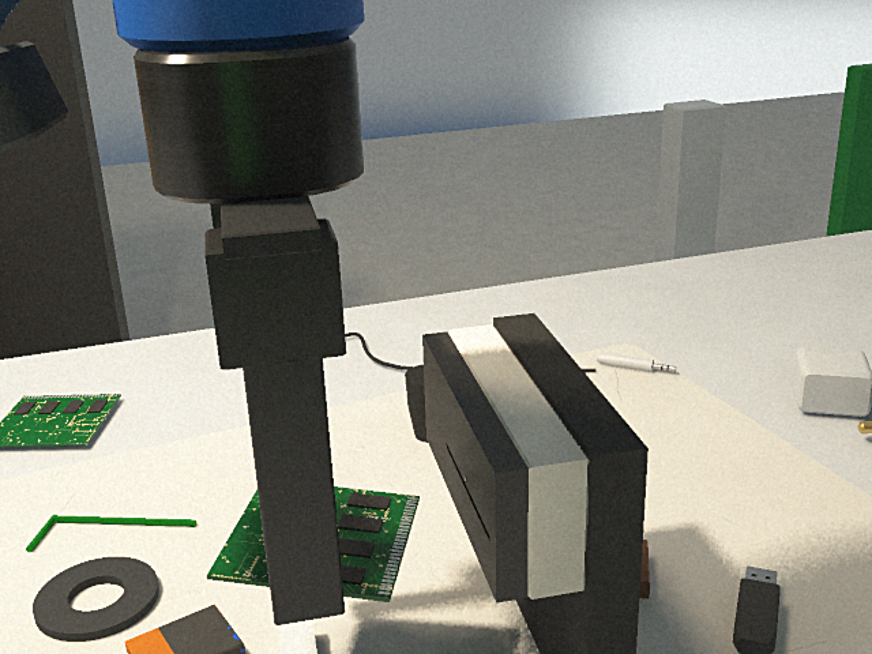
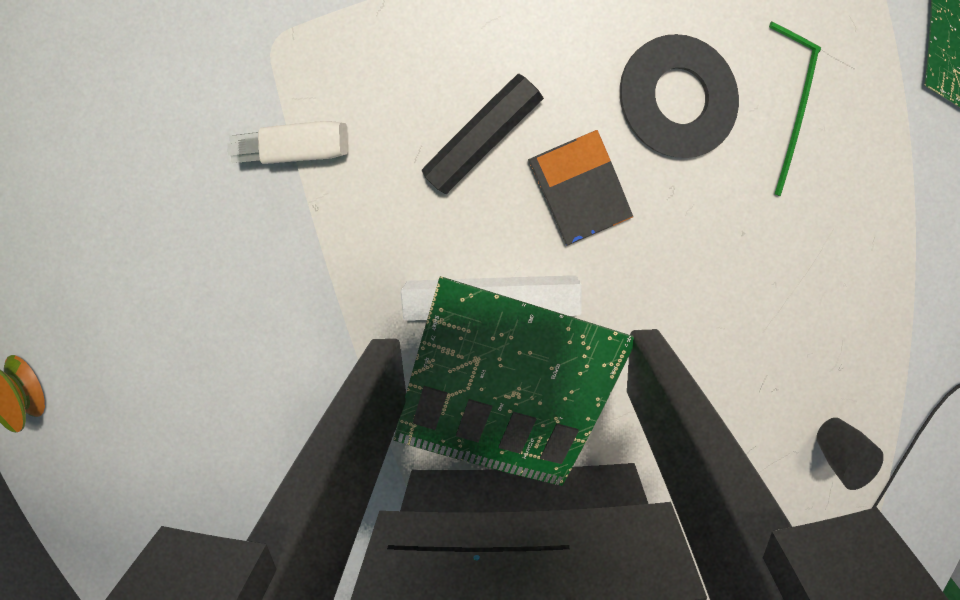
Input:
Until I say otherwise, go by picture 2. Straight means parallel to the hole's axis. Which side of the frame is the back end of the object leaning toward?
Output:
Right
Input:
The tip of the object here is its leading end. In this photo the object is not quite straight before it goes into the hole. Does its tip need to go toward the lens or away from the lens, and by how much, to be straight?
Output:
Toward the lens, 7°
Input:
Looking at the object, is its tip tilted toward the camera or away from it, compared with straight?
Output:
away
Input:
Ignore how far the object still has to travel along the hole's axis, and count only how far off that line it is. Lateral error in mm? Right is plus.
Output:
2.8 mm
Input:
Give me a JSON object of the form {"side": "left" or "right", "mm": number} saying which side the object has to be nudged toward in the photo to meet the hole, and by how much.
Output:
{"side": "left", "mm": 2.8}
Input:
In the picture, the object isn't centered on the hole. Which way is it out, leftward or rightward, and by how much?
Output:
Rightward, 2.8 mm
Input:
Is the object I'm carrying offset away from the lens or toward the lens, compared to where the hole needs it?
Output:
It's offset away from the lens.
